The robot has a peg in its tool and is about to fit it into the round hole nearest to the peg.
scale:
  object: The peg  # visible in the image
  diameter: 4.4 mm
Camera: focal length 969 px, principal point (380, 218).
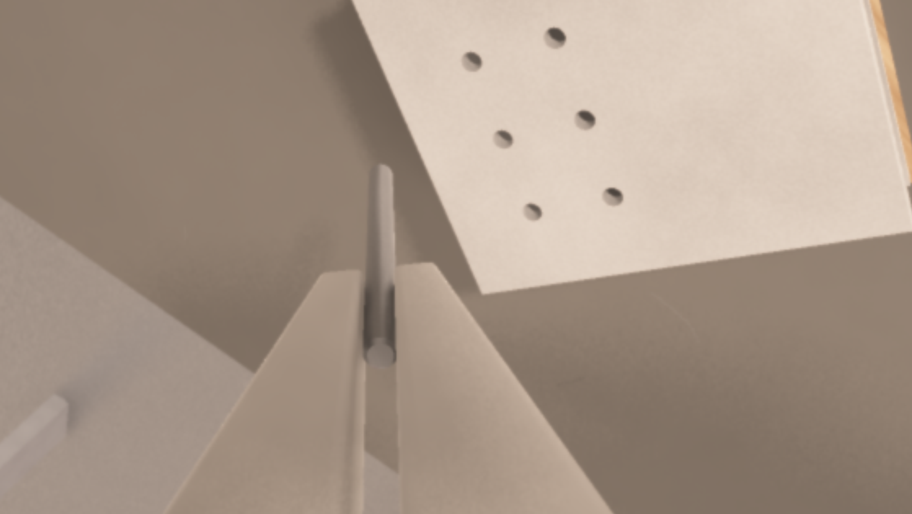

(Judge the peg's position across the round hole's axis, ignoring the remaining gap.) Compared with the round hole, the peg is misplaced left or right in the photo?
Left

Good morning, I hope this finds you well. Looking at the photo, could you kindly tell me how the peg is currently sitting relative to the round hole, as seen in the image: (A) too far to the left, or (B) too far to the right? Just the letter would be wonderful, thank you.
A

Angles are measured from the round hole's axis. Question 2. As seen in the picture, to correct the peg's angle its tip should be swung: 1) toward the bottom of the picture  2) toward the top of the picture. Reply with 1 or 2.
2

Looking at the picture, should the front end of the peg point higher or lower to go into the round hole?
higher

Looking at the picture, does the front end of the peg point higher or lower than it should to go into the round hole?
lower

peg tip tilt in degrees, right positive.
-21

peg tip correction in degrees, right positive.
21

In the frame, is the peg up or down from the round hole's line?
It's down from the line in the frame.
